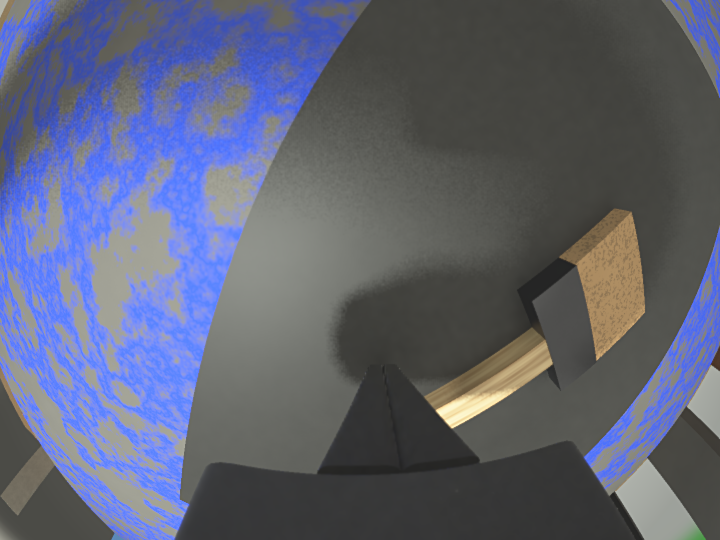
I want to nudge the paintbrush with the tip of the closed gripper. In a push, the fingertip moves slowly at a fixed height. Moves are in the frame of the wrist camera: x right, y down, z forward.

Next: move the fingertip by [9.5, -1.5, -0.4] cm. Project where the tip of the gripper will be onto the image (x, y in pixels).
[571, 326]

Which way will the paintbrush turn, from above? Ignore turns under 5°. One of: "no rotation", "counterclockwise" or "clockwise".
no rotation

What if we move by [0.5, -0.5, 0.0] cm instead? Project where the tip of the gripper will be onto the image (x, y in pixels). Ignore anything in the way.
[395, 359]
